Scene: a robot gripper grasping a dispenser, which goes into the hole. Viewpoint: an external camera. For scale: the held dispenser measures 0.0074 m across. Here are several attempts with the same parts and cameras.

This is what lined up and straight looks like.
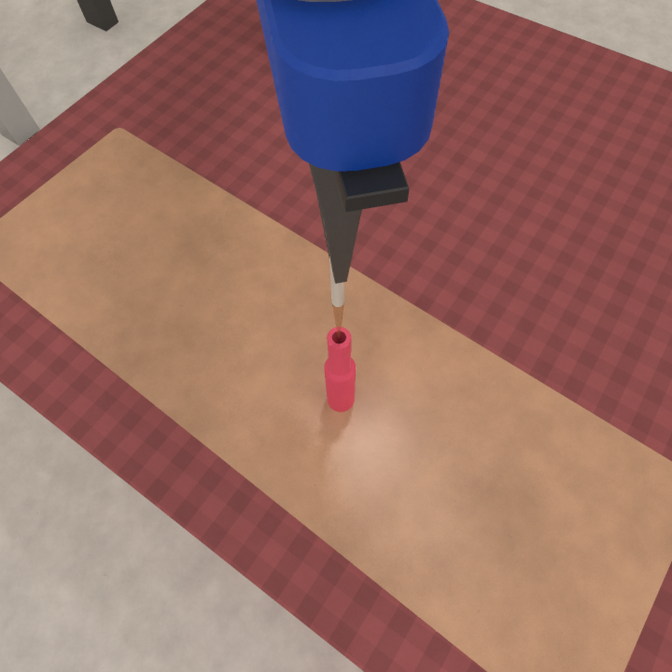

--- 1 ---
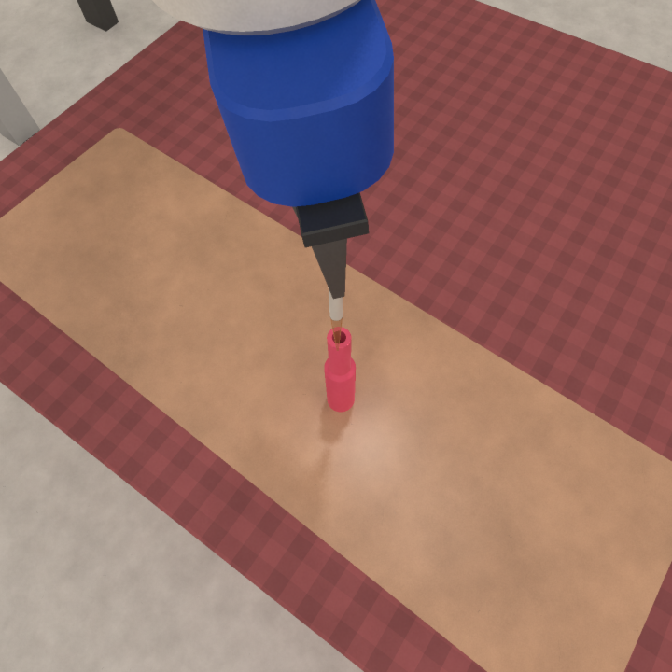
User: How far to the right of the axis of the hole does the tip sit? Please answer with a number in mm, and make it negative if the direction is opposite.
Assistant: -1
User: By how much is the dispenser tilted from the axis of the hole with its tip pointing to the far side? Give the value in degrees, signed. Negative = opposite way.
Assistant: 0
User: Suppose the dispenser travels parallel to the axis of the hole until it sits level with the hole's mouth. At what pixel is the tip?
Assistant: (337, 350)
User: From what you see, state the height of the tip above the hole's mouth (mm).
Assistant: 2 mm
